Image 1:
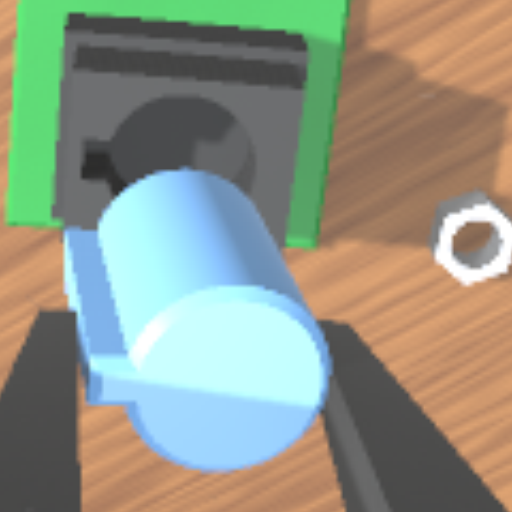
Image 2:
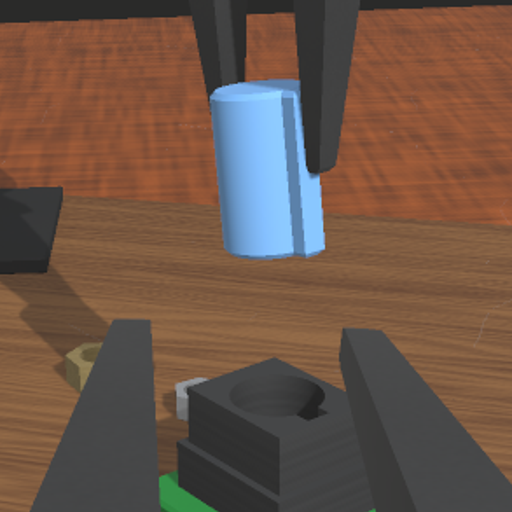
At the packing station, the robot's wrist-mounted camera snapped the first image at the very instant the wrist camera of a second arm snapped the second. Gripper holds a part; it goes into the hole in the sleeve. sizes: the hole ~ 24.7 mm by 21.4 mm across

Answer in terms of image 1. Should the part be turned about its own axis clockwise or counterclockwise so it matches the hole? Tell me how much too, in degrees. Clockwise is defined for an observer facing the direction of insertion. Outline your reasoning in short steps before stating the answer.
Across its leading end, its midline runs from (87, 246) to (267, 249)
Matched to the hole, that would run from (87, 245) to (267, 251)
So it's rolled about 1° counterclockwise
Answer: 1° clockwise
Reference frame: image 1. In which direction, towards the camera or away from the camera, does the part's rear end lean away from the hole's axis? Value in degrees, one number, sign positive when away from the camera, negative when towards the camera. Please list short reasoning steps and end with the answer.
Leading end at (178, 248)
30 mm back along its center line: (222, 366)
If it were straight, that would be at (186, 365)
The difference has a component of 4.8 px away from the camera
At about 8.99 px/mm, that's 4.8 / 8.99 = 0.5 mm
Its rear end leans asin(0.5 / 30) = 1° that way, so its leading end points towards the camera
Answer: 1
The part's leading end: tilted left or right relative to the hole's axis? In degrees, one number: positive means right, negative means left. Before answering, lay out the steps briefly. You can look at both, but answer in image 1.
Leading end at (178, 248)
30 mm back along its center line: (222, 366)
If it were straight, that would be at (186, 365)
The difference has a component of 35.8 px right
At about 10.14 px/mm, that's 35.8 / 10.14 = 3.5 mm
Its rear end leans asin(3.5 / 30) = 7° that way, so its leading end points left
Answer: -7
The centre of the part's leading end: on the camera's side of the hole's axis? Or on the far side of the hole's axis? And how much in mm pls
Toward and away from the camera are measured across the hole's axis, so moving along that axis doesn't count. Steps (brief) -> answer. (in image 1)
Image 1: leading end at (178, 248), hole at (180, 167)
Image 2: leading end at (272, 247), hole at (277, 395)
Let g be the gap along the axis, d the offset away from image 1's camera, and s the offset to the right in image 1
s ≈ -1.1 mm
In image 1 it looks 9.5 mm out along the axis: 0.33 g + 0.94 d + 0.01 s = 9.5
In image 2 it looks 31.2 mm out along the axis: 0.9 g + 0.33 d + 0.28 s = 31.2
Solving: g = 35.9 mm, d = -2.5 mm
Answer: 2.5 mm to the camera's side
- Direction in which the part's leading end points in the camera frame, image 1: [-0.11, -0.42, 0.90]
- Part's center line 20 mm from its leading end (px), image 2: (264, 155)
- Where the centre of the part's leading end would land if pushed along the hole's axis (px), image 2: (273, 400)
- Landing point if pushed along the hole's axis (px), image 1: (171, 149)
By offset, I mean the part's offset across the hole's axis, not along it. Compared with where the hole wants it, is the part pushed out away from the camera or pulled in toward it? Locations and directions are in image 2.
Pulled in
